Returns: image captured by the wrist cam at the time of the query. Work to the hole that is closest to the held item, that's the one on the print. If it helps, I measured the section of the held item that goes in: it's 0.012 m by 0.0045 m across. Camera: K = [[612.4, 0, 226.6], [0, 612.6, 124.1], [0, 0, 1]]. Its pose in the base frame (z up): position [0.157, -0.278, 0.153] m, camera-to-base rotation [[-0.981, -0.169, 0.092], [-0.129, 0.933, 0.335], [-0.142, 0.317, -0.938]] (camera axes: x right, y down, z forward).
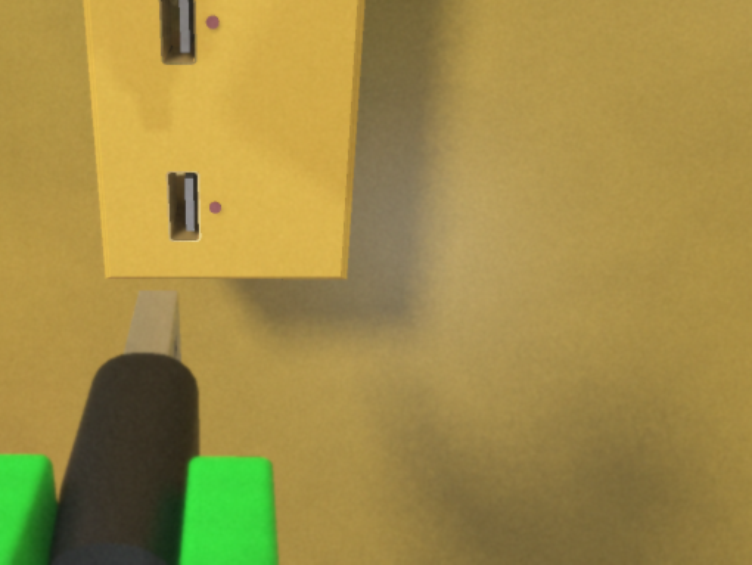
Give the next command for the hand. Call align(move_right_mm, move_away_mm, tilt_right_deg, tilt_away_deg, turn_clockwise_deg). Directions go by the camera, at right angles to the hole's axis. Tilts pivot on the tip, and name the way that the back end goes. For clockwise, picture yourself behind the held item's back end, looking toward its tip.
align(0.0, 0.0, 0, 0, 0)

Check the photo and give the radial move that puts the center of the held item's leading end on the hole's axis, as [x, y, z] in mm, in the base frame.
[0.0, 0.0, 0.0]

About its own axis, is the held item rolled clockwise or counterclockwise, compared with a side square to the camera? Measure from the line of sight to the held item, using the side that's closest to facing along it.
Counterclockwise

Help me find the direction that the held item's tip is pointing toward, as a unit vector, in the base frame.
[0.14, 0.02, -0.99]

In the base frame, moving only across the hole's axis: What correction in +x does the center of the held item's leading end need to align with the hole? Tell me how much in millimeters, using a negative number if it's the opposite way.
0

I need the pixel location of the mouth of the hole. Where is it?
[183, 207]

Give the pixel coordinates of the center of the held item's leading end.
[160, 333]

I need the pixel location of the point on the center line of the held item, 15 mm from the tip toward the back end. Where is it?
[143, 438]

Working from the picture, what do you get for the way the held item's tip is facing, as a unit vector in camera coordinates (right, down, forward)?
[0.01, -0.32, 0.95]

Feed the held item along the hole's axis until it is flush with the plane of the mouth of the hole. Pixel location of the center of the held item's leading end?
[183, 207]

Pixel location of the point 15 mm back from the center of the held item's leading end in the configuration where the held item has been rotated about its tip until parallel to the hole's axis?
[142, 438]
